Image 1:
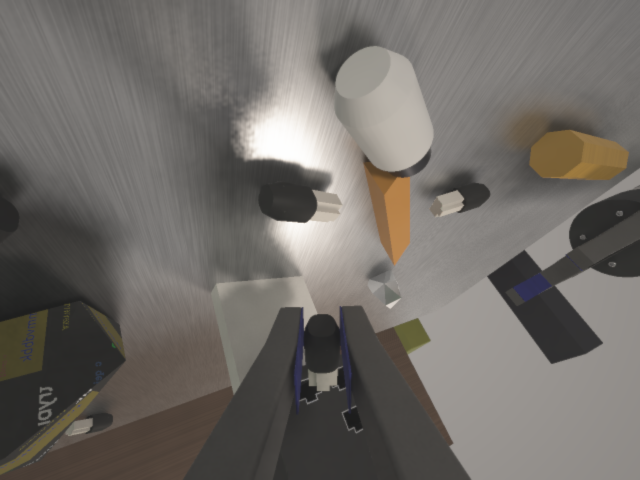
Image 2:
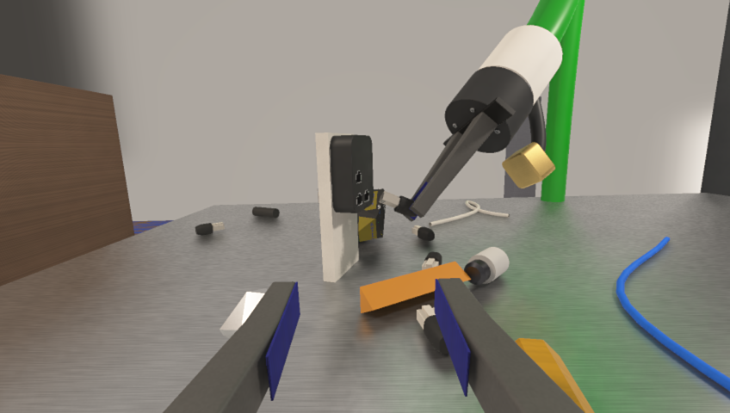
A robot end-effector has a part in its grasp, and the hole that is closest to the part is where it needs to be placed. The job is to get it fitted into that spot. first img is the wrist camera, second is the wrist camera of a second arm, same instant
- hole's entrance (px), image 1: (307, 387)
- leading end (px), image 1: (322, 378)
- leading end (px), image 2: (381, 197)
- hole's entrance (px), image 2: (366, 196)
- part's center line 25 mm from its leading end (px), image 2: (407, 207)
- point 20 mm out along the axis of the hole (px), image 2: (388, 197)
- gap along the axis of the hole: 13.5 mm
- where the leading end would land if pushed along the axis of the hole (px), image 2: (366, 196)
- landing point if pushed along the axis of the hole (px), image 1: (307, 387)
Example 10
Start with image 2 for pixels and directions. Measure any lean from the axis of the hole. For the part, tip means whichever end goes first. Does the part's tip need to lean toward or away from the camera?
It needs to lean away from the camera.
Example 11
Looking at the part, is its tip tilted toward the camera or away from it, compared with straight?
toward
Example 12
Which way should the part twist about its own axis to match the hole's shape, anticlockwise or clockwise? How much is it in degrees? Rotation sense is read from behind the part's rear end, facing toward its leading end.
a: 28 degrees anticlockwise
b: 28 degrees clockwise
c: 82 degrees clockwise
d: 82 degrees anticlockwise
a
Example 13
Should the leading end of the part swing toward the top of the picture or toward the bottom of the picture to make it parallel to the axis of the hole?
down
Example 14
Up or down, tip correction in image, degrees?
Down 20°
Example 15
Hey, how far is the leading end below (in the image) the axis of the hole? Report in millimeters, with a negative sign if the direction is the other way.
0.0
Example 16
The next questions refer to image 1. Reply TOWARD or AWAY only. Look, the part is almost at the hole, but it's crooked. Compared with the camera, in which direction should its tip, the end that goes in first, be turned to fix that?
TOWARD
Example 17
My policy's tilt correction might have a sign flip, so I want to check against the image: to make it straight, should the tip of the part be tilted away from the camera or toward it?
The tip should be tilted toward the camera.
